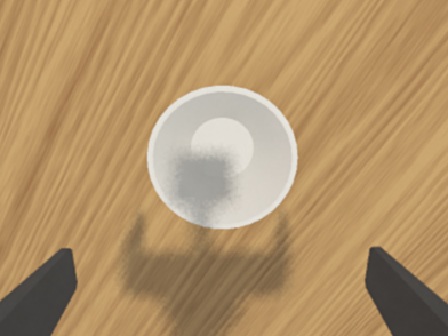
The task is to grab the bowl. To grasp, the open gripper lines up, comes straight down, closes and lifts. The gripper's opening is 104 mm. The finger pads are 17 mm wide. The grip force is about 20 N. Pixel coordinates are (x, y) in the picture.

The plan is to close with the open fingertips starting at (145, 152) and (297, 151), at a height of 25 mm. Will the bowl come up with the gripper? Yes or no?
Yes
